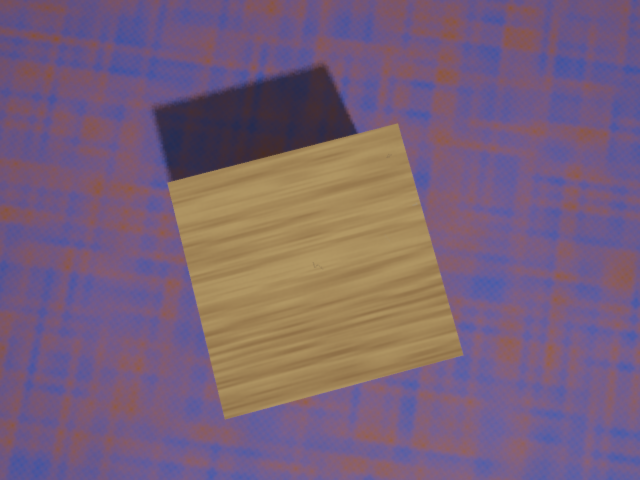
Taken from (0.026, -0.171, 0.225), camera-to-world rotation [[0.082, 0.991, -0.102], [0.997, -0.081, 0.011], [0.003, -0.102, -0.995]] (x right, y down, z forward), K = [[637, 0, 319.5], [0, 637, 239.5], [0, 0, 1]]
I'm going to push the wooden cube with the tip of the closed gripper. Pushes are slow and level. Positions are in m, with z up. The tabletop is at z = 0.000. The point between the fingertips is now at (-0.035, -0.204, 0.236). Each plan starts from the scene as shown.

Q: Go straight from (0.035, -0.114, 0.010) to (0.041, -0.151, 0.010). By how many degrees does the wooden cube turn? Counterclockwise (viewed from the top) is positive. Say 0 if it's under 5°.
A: -34

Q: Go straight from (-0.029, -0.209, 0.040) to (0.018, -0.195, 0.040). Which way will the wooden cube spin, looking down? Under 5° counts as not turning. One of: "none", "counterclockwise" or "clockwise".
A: counterclockwise

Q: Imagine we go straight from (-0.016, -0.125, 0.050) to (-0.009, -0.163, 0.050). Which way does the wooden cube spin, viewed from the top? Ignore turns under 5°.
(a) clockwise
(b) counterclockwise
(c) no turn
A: b

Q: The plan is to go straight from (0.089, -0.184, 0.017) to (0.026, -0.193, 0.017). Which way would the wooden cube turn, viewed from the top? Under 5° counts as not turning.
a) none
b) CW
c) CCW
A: b

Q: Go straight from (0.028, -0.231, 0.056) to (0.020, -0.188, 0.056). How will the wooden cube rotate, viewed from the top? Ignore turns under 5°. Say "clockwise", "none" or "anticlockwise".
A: none

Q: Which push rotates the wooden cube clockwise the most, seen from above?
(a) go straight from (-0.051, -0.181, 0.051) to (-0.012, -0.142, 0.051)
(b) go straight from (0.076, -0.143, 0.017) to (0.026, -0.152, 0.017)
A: (a)
